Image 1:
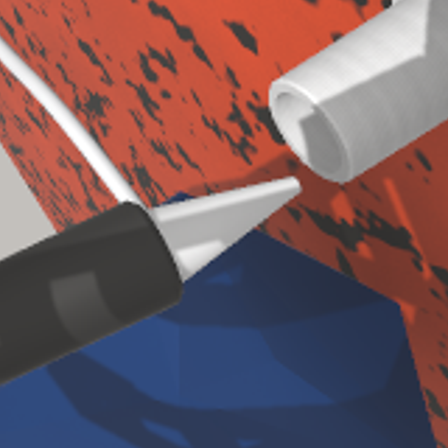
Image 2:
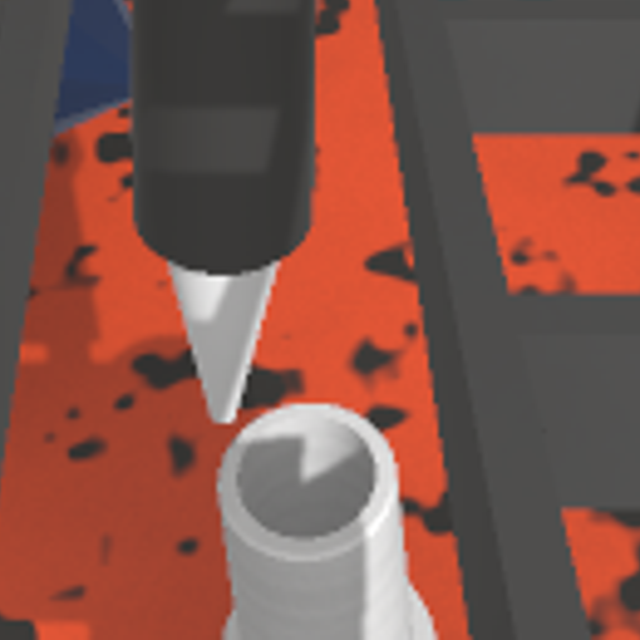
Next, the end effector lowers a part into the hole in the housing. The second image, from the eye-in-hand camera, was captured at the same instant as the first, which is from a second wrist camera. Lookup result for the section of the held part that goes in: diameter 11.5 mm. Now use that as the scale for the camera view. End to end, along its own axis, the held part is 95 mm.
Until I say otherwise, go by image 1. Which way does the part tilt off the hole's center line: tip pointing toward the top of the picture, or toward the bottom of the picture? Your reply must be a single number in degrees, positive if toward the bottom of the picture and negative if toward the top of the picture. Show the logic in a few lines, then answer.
Tip at (296, 184)
30 mm back along its center line: (92, 279)
If it were straight, that would be at (107, 303)
The difference has a component of 28.8 px toward the top of the picture
At about 7.37 px/mm, that's 28.8 / 7.37 = 3.9 mm
Its back end leans asin(3.9 / 30) = 7° that way, so its tip points toward the bottom of the picture
So: +7
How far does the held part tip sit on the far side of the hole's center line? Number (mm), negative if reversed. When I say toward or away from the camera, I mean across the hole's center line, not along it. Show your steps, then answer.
Image 1: tip at (296, 184), hole at (307, 133)
Image 2: tip at (223, 414), hole at (306, 474)
Let g be the gap along the axis, d the offset away from image 1's camera, and s the offset downward in image 1
s ≈ 4.8 mm
In image 1 it looks 4.9 mm out along the axis: 0.93 g + 0.37 d - 0.01 s = 4.9
In image 2 it looks 5.6 mm out along the axis: 0.66 g + 0.71 d - 0.23 s = 5.6
Solving: g = 2.5 mm, d = 7.1 mm
So: +7.1
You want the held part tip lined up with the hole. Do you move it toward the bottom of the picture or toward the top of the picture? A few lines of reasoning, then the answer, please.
Tip at (296, 184), hole at (307, 133)
Gap along the axis ≈ 2.5 mm
Pushed straight in, it lands at (311, 174)
Its miss has a component of 37.2 px toward the bottom of the picture
Scale that way ≈ 7.7 px/mm
Offset = 37.2 / 7.7 = 4.8 mm
So: Up
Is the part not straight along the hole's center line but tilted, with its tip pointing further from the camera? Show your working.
If it were straight, the part would be seen about 70° from end-on
It's seen about 72° from end-on
Its back end leans 72 - 70 = 2° further from the camera, so its tip points nearer to the camera
So: No
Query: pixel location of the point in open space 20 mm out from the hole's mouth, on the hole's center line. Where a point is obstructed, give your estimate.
(175, 217)
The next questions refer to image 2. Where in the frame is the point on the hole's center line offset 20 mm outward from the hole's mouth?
(284, 294)
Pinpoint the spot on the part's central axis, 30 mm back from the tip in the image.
(223, 121)
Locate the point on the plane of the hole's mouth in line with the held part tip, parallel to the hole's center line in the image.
(226, 435)
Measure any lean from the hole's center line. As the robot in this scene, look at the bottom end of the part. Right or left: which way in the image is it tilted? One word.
left
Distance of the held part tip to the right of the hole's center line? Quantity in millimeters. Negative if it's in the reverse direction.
-6.6
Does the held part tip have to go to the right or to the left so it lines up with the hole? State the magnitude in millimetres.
Right, 6.6 mm
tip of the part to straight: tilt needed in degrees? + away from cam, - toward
+4°
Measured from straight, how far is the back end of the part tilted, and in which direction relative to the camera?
4°, away from the camera
